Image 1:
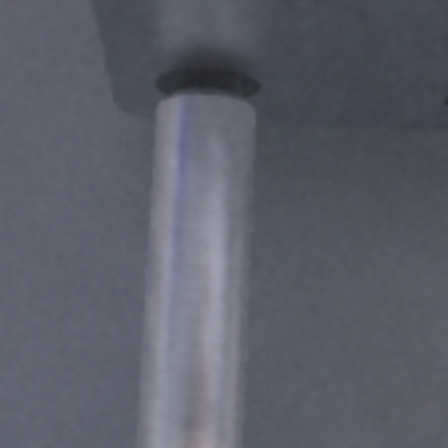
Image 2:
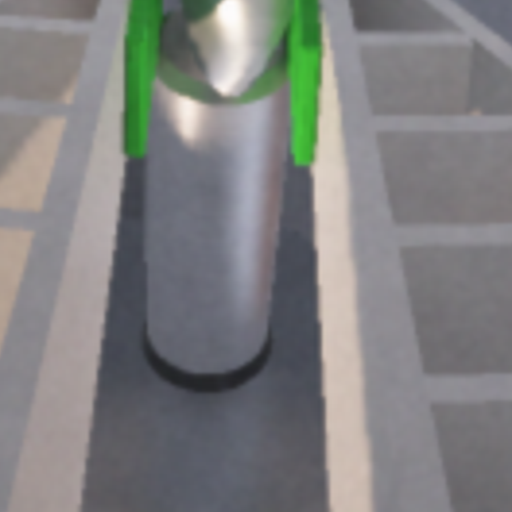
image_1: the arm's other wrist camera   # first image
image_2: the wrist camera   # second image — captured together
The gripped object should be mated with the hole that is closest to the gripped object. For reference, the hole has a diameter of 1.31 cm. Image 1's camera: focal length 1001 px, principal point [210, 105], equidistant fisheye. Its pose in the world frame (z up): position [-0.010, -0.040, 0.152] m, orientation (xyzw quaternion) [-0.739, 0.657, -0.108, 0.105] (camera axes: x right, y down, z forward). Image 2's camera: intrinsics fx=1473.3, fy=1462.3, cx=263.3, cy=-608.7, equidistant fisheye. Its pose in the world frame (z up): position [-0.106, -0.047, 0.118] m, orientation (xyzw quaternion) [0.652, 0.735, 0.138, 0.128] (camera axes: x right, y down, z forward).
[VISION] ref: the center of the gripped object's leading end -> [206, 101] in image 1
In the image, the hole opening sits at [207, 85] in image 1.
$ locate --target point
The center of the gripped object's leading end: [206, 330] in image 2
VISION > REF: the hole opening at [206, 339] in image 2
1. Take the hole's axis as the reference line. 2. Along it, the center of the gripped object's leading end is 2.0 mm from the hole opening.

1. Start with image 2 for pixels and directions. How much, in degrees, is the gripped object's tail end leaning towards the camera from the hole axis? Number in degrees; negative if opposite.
1.4
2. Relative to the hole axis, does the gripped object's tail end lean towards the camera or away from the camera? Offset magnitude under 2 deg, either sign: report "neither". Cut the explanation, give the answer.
neither
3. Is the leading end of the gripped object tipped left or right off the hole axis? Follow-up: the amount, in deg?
Left, 0.6 deg
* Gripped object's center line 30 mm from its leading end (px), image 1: [194, 350]
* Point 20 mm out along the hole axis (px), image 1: [200, 248]
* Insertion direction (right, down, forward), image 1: [0.04, -0.95, 0.30]
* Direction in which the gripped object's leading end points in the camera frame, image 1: [0.05, -0.95, 0.32]
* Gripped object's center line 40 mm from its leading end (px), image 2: [219, 91]
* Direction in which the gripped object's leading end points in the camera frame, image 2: [-0.05, 0.92, 0.39]
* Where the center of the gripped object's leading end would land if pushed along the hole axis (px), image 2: [206, 340]
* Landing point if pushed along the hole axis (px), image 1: [207, 85]
